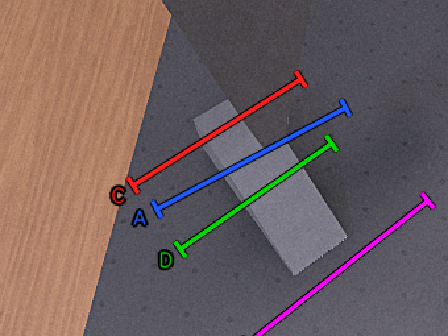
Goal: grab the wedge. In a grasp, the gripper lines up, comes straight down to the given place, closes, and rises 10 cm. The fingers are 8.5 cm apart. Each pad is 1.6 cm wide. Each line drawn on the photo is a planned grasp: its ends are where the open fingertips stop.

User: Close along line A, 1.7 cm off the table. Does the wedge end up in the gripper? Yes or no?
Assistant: Yes
